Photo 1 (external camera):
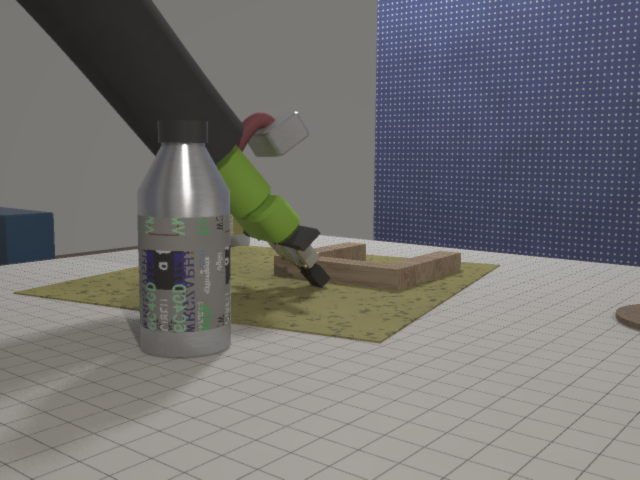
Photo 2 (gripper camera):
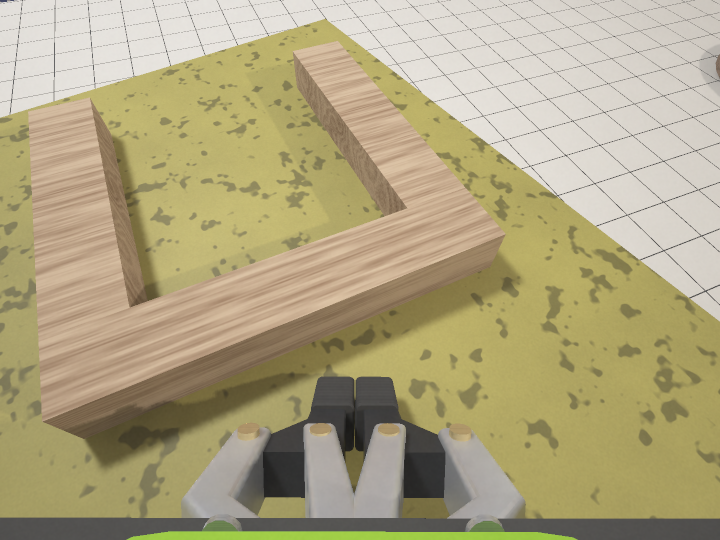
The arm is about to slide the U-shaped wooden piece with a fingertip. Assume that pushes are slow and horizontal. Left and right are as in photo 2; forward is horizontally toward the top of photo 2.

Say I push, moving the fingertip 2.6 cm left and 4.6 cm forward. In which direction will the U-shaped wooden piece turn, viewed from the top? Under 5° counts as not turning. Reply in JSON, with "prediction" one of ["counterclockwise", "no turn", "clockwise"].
{"prediction": "no turn"}

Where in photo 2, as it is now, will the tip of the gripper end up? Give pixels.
(283, 266)

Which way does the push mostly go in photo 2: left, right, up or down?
up

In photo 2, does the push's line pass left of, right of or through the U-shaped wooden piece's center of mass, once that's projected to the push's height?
Through it
